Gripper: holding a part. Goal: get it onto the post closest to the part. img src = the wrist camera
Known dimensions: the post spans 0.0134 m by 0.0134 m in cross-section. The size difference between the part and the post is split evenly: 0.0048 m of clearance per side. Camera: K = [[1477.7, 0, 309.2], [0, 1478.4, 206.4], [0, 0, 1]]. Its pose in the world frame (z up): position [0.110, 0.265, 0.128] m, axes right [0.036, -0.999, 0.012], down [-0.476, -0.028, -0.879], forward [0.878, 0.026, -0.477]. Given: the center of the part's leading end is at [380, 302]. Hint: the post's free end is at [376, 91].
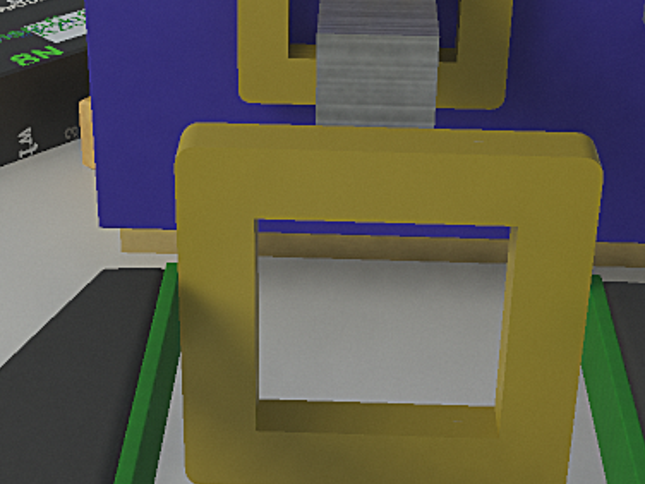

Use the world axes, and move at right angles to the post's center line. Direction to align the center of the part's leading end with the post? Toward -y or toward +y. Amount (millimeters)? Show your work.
Move to the right ≈ -0.3 mm, along [0.00, -1.00, 0.04]
Move further from the camera ≈ -7.3 mm, along [0.00, -0.04, -1.00]
y: -0.3 × -1.0 + -7.3 × -0.04 = 0.6 mm
So: +y, 0.6 mm
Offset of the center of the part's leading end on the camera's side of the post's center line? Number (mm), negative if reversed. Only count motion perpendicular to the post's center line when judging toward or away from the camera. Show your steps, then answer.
Leading end at [380, 302], post at [376, 91]
Gap along the axis ≈ 32.5 mm
Pushed straight on, it lands at [379, 150]
Its miss has a component of 59.0 px further from the camera
Scale that way ≈ 8.07 px/mm
Offset = 59.0 / 8.07 = 7.3 mm
So: -7.3
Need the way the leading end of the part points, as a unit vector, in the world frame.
[1.00, 0.00, 0.00]
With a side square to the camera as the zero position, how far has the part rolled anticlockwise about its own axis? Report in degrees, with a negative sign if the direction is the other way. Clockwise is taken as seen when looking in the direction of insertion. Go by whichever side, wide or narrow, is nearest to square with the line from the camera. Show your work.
Across its leading end, its midline runs from [186, 296] to [576, 308]
Square to the camera, that would run from [186, 304] to [577, 301]
So it's rolled about 3° clockwise
So: -3
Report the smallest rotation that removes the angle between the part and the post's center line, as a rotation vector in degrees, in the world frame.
[0, 0, 0]
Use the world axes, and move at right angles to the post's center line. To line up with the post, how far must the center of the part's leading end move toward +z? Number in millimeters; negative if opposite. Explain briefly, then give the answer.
Move to the right ≈ -0.3 mm, along [0.00, -1.00, 0.04]
Move further from the camera ≈ -7.3 mm, along [0.00, -0.04, -1.00]
z: -0.3 × 0.04 + -7.3 × -1.0 = 7.3 mm
So: 7.3
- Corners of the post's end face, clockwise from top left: [316, 33], [439, 36], [433, 146], [315, 143]
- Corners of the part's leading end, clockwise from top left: [180, 120], [597, 131], [558, 464], [191, 452]
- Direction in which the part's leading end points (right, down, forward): [0.04, -0.48, 0.88]
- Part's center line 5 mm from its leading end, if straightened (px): [381, 332]
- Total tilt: 0°
